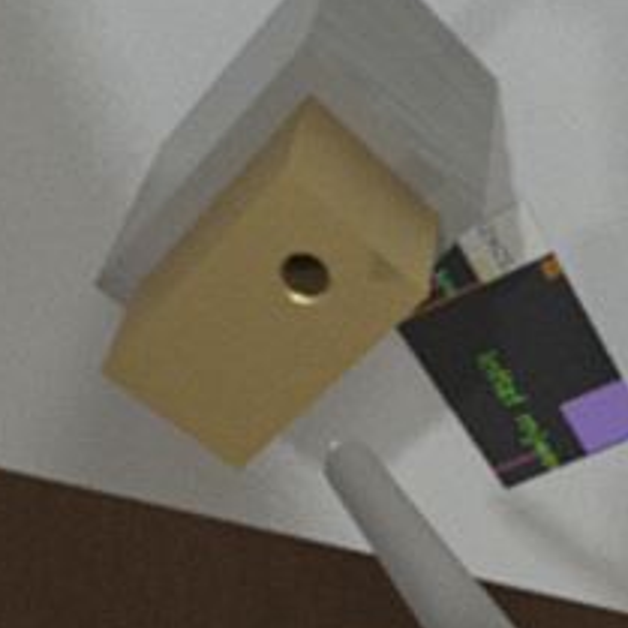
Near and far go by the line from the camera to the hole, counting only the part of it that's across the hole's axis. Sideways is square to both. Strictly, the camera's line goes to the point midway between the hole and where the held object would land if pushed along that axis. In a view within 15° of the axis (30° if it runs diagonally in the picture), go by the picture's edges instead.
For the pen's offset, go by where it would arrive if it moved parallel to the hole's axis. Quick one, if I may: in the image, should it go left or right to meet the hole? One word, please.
left
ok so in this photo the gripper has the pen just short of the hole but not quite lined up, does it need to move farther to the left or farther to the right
farther to the left
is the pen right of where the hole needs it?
yes
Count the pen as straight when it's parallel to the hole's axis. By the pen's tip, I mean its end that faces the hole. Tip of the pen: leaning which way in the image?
Left
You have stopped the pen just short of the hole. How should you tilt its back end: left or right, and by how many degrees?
Left, 12.0°
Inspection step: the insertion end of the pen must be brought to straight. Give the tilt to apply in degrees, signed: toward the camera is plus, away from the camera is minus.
25.8°
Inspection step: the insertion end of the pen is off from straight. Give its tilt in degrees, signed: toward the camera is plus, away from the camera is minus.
-25.8°
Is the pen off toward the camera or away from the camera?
toward the camera
